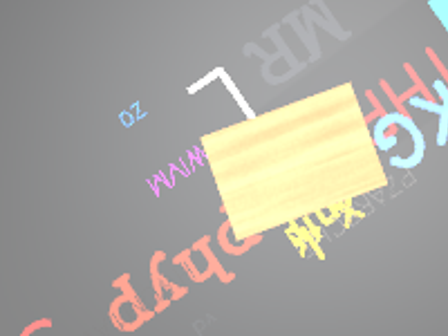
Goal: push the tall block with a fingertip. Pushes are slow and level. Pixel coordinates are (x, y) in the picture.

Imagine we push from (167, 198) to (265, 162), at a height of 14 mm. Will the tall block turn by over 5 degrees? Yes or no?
No
